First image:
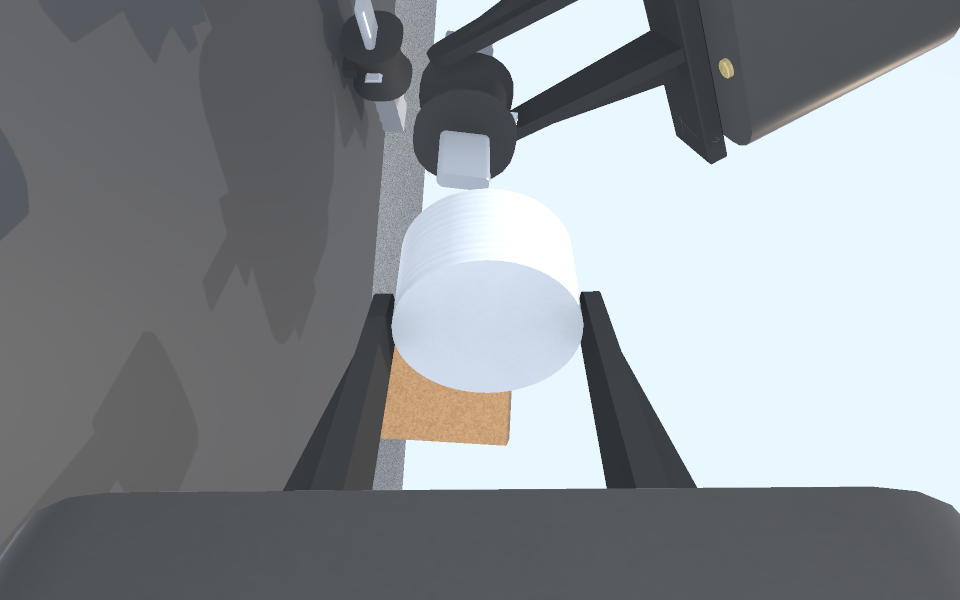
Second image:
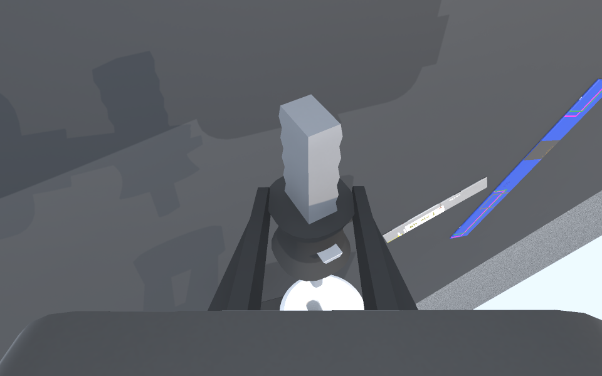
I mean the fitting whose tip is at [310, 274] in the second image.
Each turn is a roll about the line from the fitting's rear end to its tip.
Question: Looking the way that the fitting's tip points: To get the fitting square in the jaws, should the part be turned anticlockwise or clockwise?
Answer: Clockwise

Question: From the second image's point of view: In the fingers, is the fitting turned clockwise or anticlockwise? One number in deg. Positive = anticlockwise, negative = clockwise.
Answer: 30

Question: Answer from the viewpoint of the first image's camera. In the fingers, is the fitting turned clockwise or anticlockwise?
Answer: Clockwise

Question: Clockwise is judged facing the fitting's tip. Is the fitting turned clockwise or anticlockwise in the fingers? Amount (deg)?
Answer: 30° clockwise

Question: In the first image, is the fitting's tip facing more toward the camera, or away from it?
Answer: Toward
